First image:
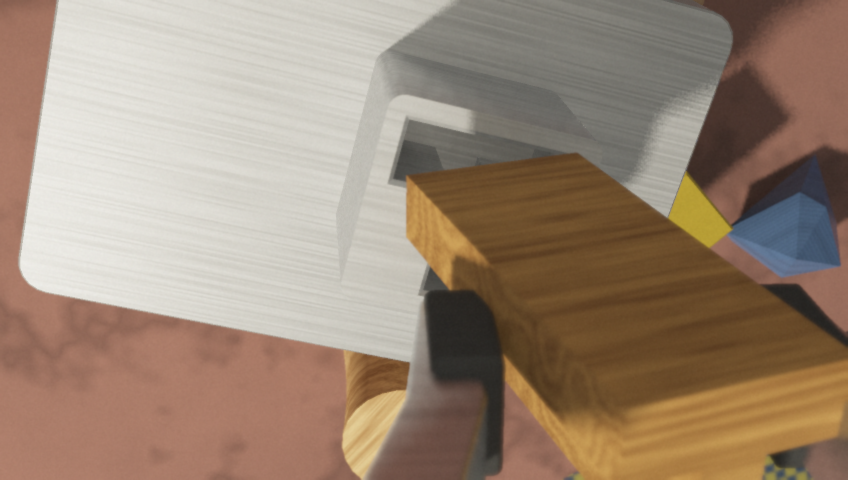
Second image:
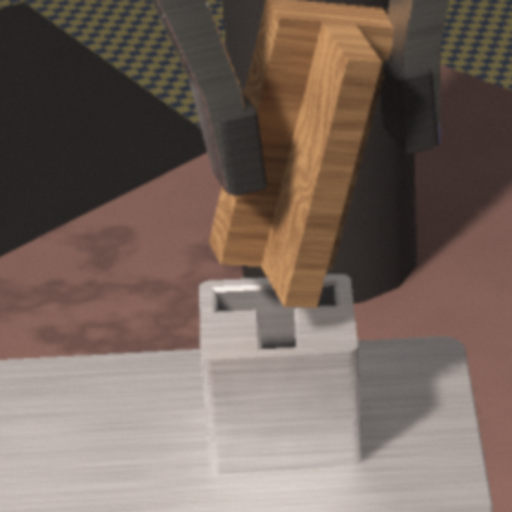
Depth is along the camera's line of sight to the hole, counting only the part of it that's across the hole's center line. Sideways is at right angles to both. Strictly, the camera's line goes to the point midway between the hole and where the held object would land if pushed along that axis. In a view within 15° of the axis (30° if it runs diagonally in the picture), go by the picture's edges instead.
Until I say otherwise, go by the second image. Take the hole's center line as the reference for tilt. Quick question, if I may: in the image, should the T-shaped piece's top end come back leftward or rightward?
It should come back 15.3° leftward.
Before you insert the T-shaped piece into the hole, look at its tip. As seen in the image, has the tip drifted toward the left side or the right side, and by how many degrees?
The left side, 15.3 degrees
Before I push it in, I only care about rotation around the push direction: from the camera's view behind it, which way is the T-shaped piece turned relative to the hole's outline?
Counterclockwise
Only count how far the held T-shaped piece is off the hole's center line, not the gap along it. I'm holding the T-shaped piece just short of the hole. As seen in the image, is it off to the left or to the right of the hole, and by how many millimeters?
To the right, 1.4 mm
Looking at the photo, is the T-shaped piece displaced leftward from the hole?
No
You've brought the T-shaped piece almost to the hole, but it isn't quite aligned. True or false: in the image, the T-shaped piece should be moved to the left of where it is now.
True
